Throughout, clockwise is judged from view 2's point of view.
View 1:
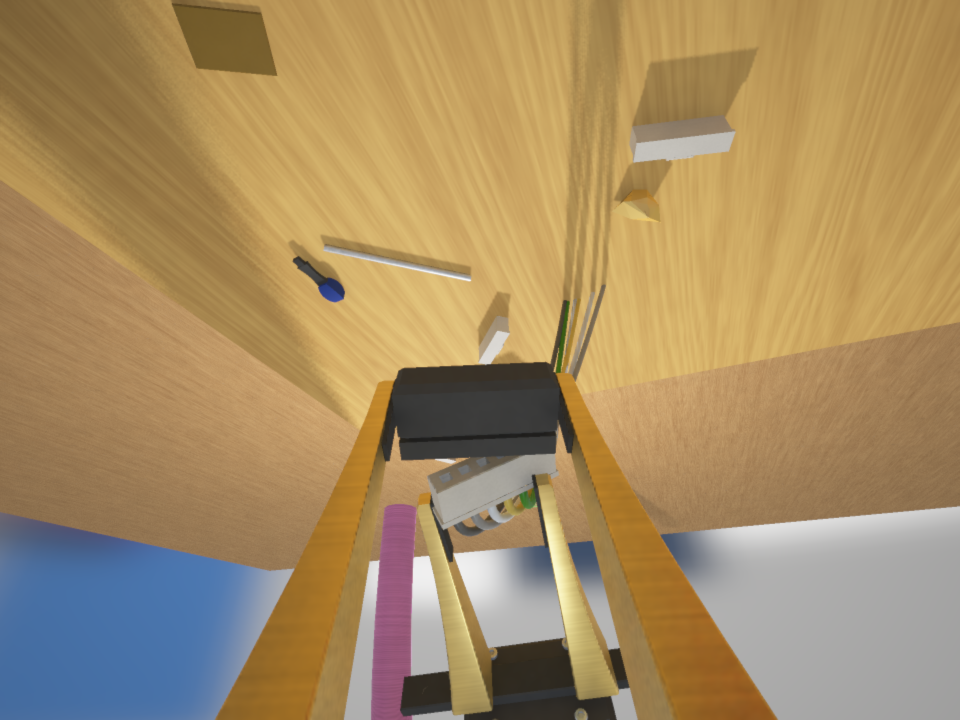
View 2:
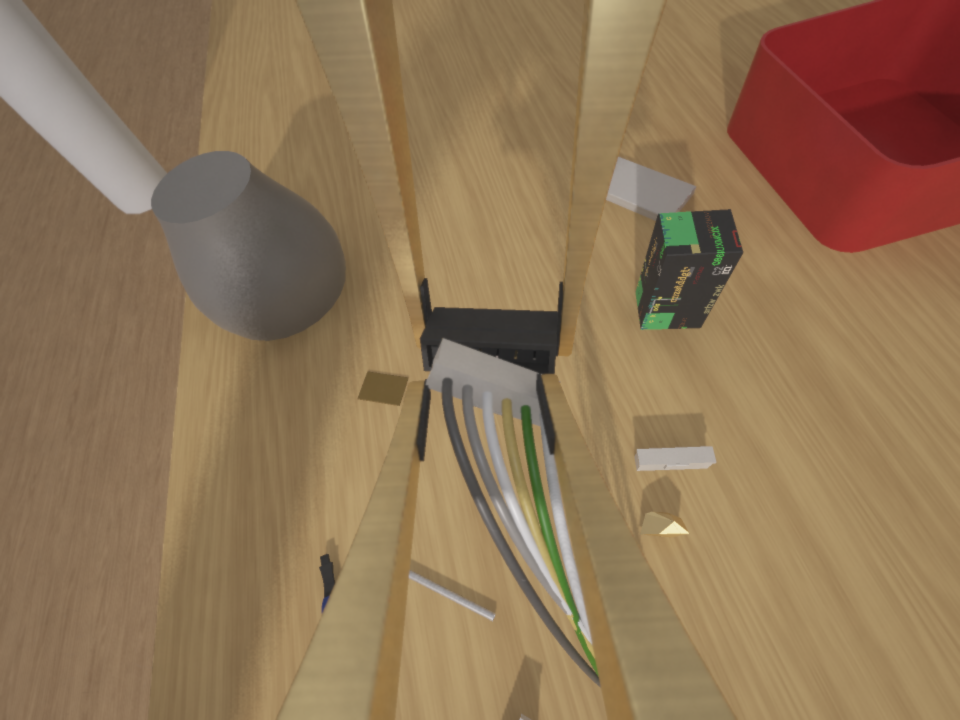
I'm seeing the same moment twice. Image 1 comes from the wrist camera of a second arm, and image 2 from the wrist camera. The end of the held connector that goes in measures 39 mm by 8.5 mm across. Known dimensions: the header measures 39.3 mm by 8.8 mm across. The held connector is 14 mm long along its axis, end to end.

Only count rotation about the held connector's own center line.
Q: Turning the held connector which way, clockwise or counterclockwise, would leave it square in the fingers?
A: Counterclockwise

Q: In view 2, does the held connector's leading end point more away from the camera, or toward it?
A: Away

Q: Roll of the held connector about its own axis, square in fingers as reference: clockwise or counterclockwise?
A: Clockwise
